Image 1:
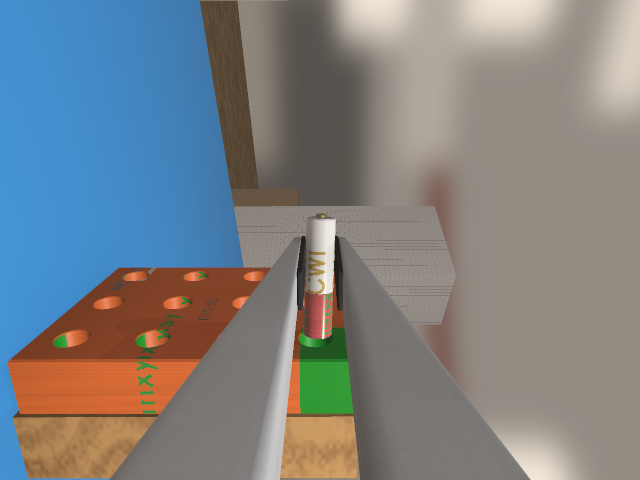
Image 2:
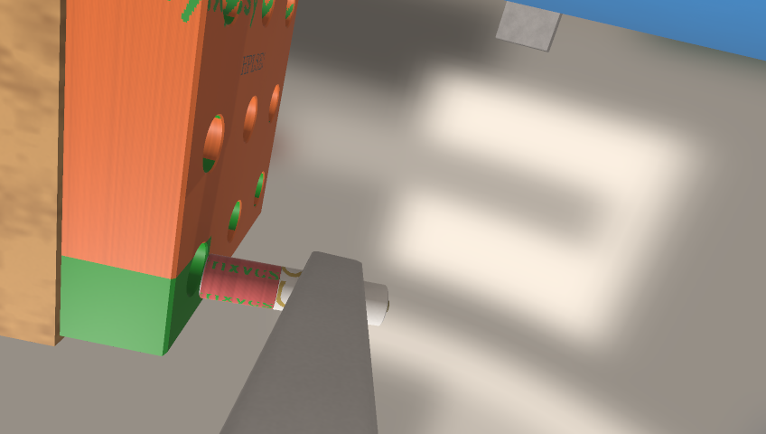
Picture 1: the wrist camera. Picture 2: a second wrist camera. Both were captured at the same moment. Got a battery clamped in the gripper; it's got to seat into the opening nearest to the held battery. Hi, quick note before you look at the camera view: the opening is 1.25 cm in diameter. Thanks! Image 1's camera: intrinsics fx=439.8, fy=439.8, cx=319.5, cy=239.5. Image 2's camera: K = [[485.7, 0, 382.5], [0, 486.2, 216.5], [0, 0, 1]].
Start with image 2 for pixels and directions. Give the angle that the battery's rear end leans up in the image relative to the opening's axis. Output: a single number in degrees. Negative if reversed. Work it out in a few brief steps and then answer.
Tip at (204, 275)
30 mm back along its center line: (329, 296)
If it were straight, that would be at (329, 302)
The difference has a component of 6.3 px up in the image
At about 4.17 px/mm, that's 6.3 / 4.17 = 1.5 mm
Its rear end leans asin(1.5 / 30) = 3° that way, so its tip points down in the image
Answer: +3
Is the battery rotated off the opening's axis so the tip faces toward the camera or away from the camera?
toward
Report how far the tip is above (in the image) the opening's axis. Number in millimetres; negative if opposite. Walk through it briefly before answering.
Tip at (204, 275), opening at (197, 269)
Gap along the axis ≈ 1.8 mm
Pushed straight in, it lands at (196, 273)
Its miss has a component of 4.3 px down in the image
Scale that way ≈ 4.36 px/mm
Offset = 4.3 / 4.36 = 1.0 mm
Answer: -1.0
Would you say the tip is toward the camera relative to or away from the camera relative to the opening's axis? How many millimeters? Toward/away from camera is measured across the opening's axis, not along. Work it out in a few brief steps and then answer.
Image 2: tip at (204, 275), opening at (197, 269)
Image 1: tip at (317, 334), opening at (315, 337)
Let g be the gap along the axis, d the offset away from image 2's camera, and s the offset downward in image 2
s ≈ 1.0 mm
In image 2 it looks 1.8 mm out along the axis: 0.97 g + 0.24 d = 1.8
In image 1 it looks 0.8 mm across the axis (right is positive): 0.53 d + 0.85 s = 0.8
Solving: g = 1.9 mm, d = -0.1 mm
Answer: toward, 0.1 mm
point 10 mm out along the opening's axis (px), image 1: (315, 313)
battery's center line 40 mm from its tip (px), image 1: (320, 228)
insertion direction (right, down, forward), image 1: [0.00, 0.95, 0.31]
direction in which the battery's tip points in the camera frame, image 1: [-0.03, 0.99, 0.16]
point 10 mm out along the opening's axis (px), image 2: (240, 278)
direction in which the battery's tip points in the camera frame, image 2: [-0.95, -0.20, -0.24]
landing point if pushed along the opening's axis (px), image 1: (317, 338)
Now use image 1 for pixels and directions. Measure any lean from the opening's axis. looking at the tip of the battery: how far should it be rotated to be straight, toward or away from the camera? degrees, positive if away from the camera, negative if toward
+9°
